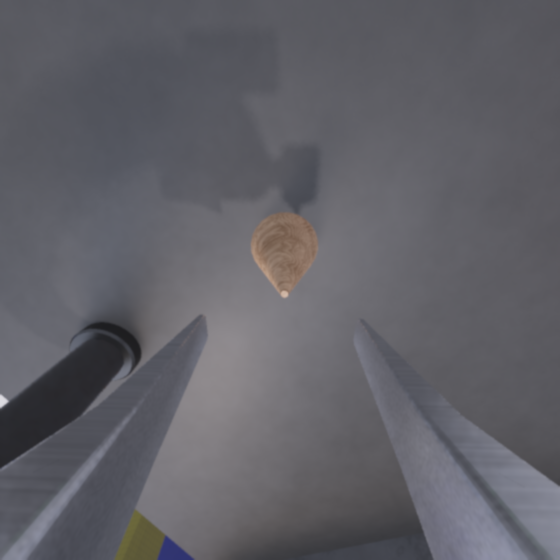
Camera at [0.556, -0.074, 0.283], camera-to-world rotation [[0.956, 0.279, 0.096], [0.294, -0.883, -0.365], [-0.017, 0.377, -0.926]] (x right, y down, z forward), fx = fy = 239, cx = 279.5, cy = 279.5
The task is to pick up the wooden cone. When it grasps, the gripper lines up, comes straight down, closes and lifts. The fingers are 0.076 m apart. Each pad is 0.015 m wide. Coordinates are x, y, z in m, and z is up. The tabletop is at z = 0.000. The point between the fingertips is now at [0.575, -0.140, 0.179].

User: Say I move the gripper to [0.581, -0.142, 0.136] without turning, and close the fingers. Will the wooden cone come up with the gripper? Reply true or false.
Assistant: false
